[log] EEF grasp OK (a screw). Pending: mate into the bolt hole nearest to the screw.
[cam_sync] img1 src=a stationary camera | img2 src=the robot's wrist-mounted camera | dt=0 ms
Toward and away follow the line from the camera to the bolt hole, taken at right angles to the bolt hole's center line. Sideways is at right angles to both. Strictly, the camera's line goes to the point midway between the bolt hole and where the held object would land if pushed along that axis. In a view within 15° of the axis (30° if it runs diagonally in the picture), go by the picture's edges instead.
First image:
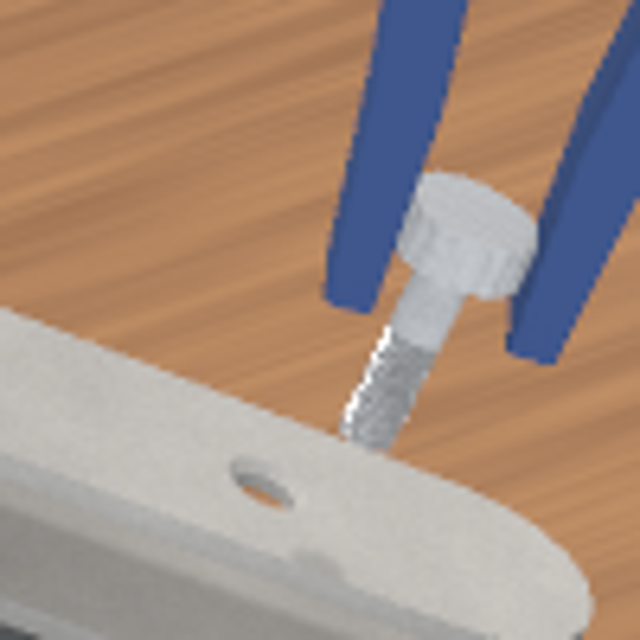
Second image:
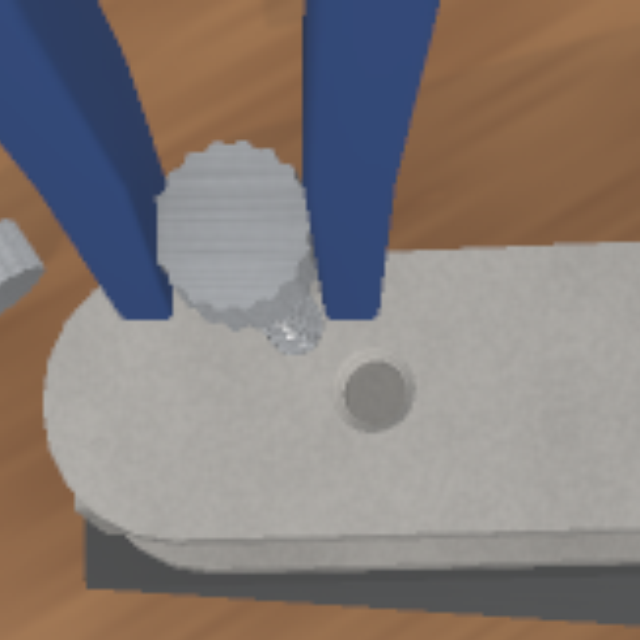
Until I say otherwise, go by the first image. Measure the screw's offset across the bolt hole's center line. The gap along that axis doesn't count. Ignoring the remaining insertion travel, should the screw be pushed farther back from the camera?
Yes.
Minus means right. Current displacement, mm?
-5.6 mm
